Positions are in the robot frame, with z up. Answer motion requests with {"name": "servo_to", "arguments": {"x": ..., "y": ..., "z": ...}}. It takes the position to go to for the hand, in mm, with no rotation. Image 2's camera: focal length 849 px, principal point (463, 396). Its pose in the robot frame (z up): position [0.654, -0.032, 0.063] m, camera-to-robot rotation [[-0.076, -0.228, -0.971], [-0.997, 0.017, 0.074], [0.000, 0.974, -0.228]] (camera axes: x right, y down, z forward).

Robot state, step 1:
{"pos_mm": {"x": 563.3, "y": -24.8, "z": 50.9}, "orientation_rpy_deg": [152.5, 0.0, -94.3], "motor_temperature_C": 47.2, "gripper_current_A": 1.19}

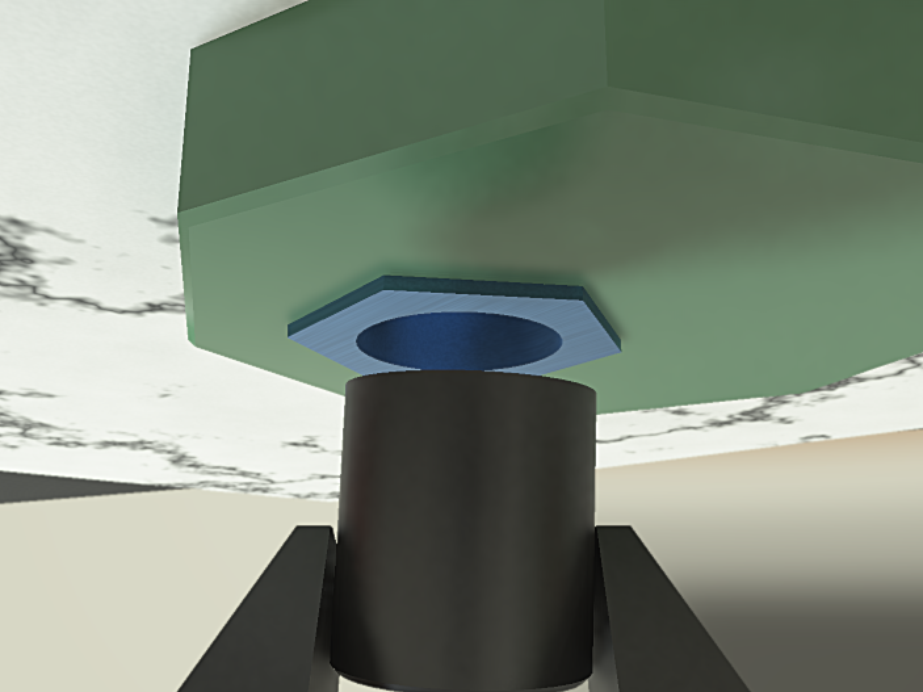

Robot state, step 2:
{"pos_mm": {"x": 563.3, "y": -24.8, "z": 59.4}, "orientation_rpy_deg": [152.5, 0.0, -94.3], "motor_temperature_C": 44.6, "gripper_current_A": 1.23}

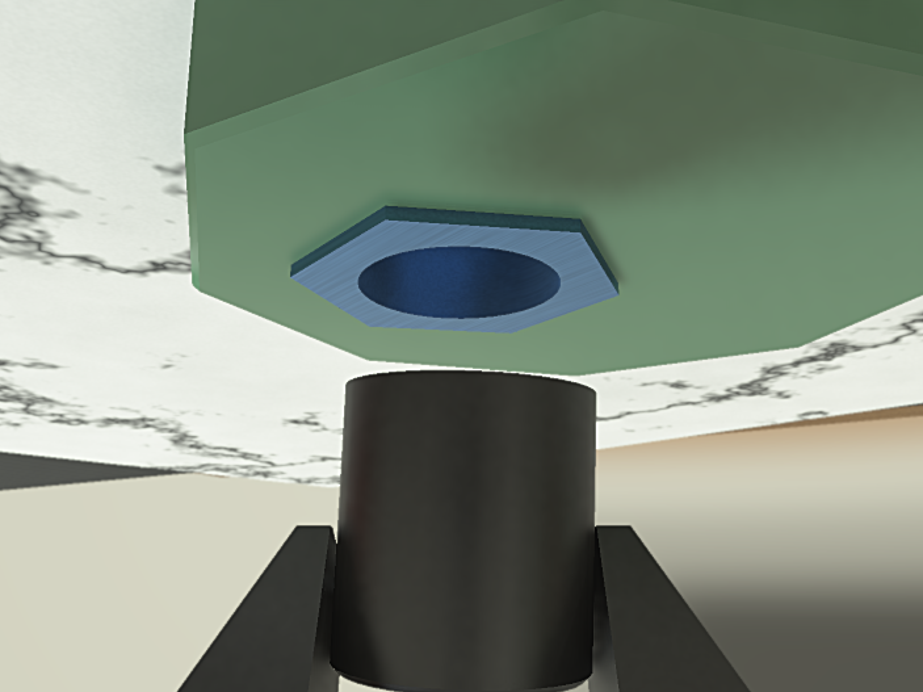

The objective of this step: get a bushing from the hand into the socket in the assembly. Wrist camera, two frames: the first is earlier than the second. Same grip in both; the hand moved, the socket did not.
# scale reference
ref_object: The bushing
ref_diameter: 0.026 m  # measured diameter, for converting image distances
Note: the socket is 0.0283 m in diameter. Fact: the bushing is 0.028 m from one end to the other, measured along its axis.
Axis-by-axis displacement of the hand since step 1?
{"x": 0.0, "y": 0.0, "z": 8.5}
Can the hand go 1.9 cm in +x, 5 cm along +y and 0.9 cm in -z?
{"name": "servo_to", "arguments": {"x": 582.3, "y": 25.2, "z": 50.4}}
